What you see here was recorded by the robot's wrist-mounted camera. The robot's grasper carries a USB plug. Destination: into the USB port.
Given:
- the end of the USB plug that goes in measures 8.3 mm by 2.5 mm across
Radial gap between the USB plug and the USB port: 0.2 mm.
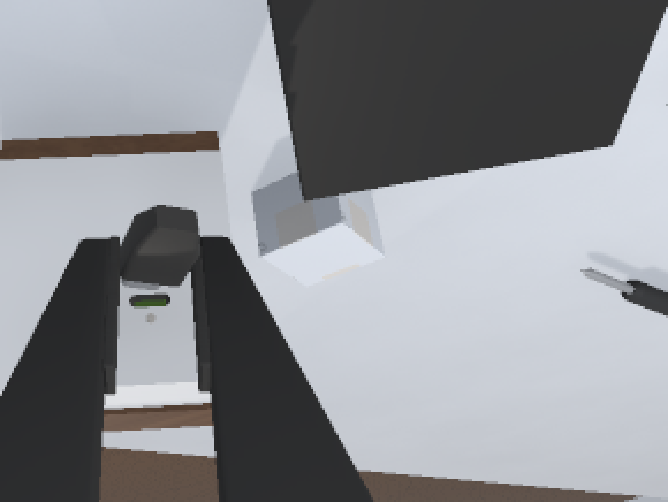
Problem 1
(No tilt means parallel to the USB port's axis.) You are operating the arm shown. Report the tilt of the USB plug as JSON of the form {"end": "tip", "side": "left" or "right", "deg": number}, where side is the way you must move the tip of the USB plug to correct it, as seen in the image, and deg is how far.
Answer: {"end": "tip", "side": "right", "deg": 17}
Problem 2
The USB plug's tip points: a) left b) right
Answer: a
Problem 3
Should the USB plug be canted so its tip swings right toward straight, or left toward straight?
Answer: Right
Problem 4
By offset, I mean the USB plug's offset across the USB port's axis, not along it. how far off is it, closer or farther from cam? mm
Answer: farther, 2.5 mm
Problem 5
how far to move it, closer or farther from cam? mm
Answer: closer, 2.5 mm
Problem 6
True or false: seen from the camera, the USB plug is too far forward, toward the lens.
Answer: False
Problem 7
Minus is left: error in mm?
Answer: -1.9 mm
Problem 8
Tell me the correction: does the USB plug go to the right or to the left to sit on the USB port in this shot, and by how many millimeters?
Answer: To the right, 1.9 millimeters
